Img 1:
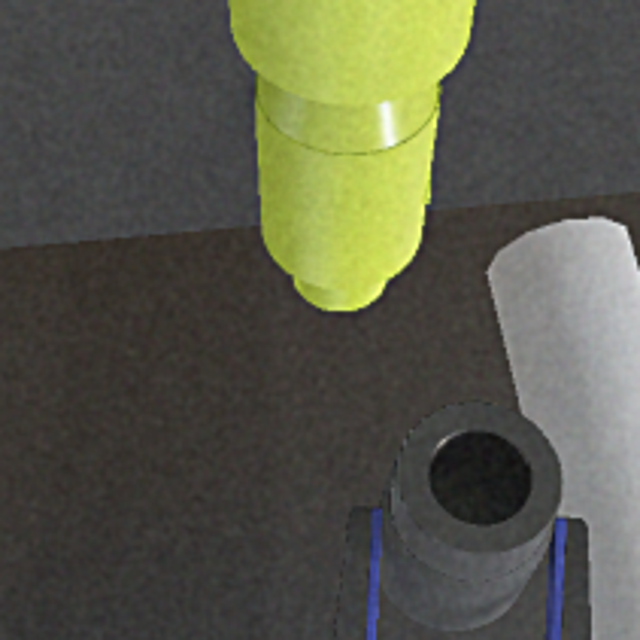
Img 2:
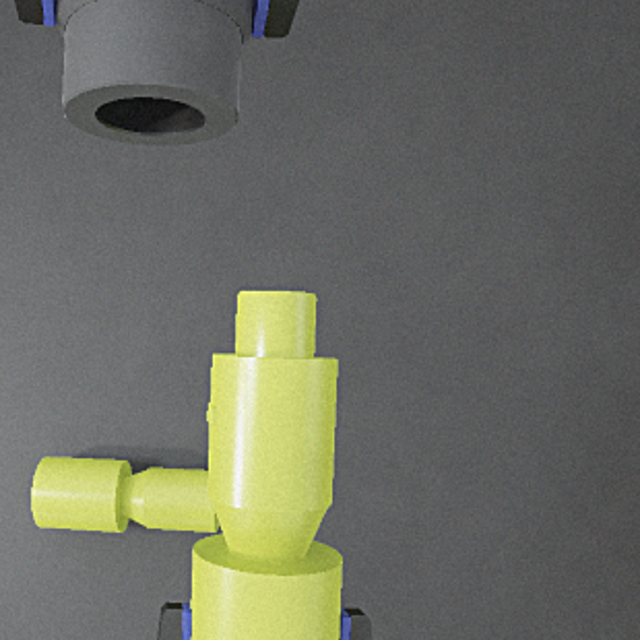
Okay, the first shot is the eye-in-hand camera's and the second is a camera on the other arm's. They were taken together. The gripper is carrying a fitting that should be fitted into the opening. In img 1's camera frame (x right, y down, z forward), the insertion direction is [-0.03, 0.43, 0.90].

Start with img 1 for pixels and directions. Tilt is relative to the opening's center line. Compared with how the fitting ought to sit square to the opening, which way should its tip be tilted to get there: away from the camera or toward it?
Away from the camera
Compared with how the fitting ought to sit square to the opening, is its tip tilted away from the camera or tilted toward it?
Toward it
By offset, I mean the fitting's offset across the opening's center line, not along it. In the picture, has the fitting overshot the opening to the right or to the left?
It has overshot to the left.
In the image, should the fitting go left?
No
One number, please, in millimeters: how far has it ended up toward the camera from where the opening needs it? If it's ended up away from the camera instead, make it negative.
-18.2 mm
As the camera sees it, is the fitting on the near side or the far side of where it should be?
the far side
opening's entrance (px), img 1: (480, 475)
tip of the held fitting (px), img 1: (339, 274)
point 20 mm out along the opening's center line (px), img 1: (499, 424)
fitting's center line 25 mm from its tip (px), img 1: (344, 164)
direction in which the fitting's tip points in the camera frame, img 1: [-0.02, 0.49, 0.87]
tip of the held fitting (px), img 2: (276, 293)
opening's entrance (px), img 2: (150, 118)
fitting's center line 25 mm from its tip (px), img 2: (271, 423)
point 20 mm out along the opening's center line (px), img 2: (145, 240)
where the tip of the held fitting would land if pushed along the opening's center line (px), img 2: (281, 166)
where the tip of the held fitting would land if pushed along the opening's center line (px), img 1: (335, 351)
